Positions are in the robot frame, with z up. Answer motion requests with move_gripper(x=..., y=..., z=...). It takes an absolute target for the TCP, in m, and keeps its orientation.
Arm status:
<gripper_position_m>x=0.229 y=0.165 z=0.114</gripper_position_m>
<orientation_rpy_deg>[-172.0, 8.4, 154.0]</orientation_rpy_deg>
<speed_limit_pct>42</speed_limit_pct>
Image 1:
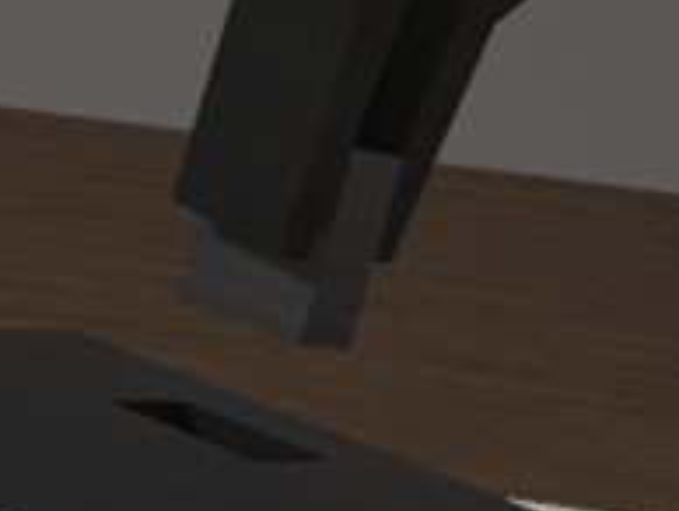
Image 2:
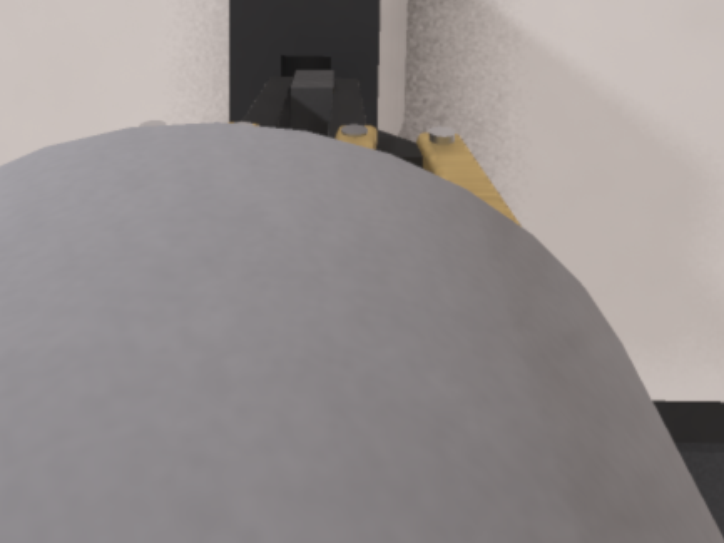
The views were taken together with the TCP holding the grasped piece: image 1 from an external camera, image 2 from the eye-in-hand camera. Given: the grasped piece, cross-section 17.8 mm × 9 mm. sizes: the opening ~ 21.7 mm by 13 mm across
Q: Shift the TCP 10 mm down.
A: move_gripper(x=0.229, y=0.165, z=0.104)
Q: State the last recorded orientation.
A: [-172.0, 8.4, 154.0]
